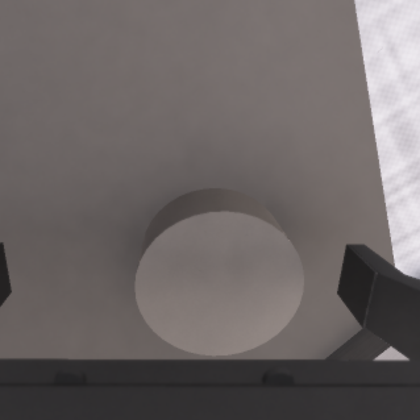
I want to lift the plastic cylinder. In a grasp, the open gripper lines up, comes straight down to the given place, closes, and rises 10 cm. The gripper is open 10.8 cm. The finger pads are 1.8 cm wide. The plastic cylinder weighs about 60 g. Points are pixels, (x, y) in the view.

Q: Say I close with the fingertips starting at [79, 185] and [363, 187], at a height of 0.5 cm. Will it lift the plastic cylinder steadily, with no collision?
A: No
